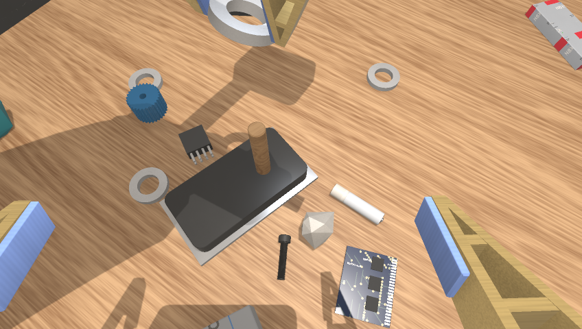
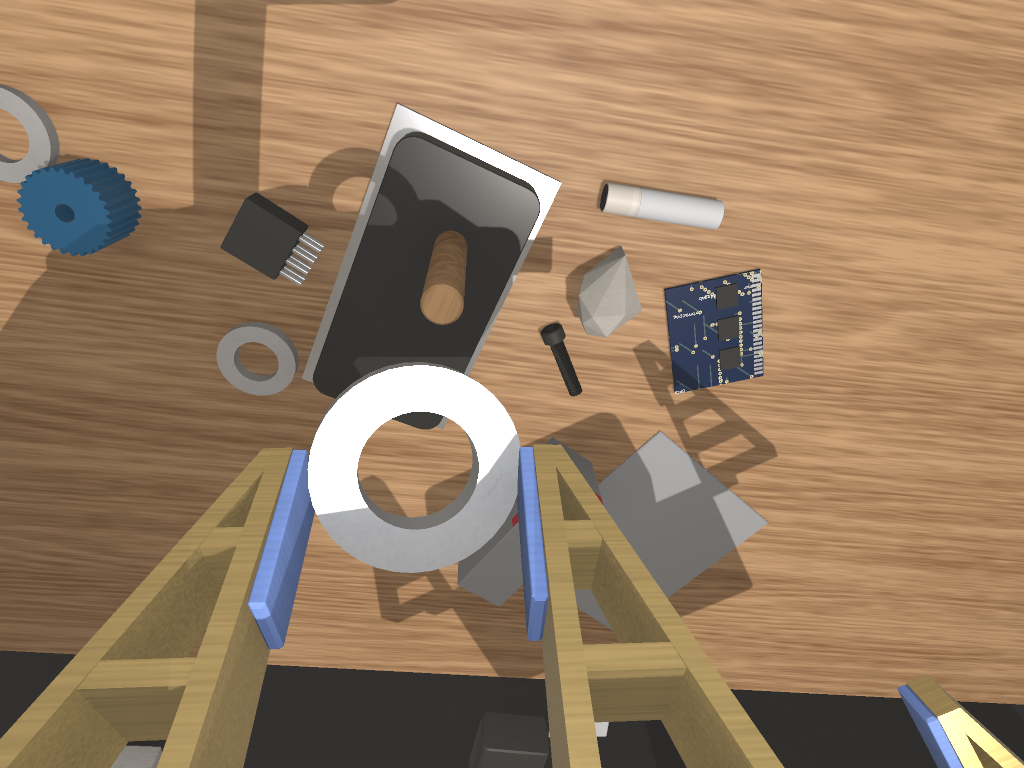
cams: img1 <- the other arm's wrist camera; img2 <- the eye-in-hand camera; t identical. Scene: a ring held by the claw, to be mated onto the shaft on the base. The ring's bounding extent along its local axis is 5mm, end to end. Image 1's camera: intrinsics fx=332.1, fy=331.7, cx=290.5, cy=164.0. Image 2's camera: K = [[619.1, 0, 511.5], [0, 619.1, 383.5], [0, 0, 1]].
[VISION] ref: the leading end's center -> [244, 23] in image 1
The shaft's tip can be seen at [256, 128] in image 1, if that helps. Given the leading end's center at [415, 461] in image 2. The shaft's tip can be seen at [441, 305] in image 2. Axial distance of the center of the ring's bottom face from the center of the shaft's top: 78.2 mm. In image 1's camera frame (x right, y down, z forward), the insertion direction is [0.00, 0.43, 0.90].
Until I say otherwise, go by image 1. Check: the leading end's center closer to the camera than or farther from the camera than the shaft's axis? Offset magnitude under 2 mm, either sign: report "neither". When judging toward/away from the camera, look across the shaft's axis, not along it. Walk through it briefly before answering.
Image 1: leading end at [244, 23], shaft at [256, 128]
Image 2: leading end at [415, 461], shaft at [441, 305]
Let g be the gap along the axis, d the offset away from image 1's camera, and s the offset to the right in image 1
s ≈ 2.7 mm
In image 1 it looks 44.0 mm out along the axis: 0.53 g + 0.85 d - 0.01 s = 44.0
In image 2 it looks 24.0 mm out along the axis: 0.35 g - 0.63 d - 0.69 s = 24.0
Solving: g = 78.7 mm, d = 2.7 mm
=> farther
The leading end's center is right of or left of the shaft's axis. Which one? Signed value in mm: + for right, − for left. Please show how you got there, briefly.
Leading end at [244, 23], shaft at [256, 128]
Gap along the axis ≈ 78.2 mm
Pushed straight on, it lands at [260, 124]
Its miss has a component of 4.3 px right
Scale that way ≈ 1.59 px/mm
Offset = 4.3 / 1.59 = 2.7 mm
=> +2.7
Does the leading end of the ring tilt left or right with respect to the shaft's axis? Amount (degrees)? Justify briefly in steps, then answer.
Leading end at [244, 23]
10 mm back along its center line: [250, 1]
If it were straight, that would be at [241, 3]
The difference has a component of 9.1 px right
At about 2.54 px/mm, that's 9.1 / 2.54 = 3.6 mm
Its tail end leans asin(3.6 / 10) = 21° that way, so its leading end points left
=> 21° left
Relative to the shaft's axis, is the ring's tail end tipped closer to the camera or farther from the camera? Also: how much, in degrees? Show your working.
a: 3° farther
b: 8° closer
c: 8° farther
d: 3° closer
Leading end at [244, 23]
10 mm back along its center line: [250, 1]
If it were straight, that would be at [241, 3]
The difference has a component of 2.5 px farther from the camera
At about 1.75 px/mm, that's 2.5 / 1.75 = 1.4 mm
Its tail end leans asin(1.4 / 10) = 8° that way, so its leading end points closer to the camera
=> c
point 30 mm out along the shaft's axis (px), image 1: [251, 99]
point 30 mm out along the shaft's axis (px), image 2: [434, 352]
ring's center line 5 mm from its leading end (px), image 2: [419, 470]
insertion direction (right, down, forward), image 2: [-0.05, -0.46, 0.89]
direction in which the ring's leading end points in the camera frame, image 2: [-0.24, -0.13, 0.96]
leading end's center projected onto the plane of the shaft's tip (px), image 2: [442, 291]
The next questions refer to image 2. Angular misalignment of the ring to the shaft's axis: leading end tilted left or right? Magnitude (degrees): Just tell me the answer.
8° left
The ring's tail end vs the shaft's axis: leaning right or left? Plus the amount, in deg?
8° right
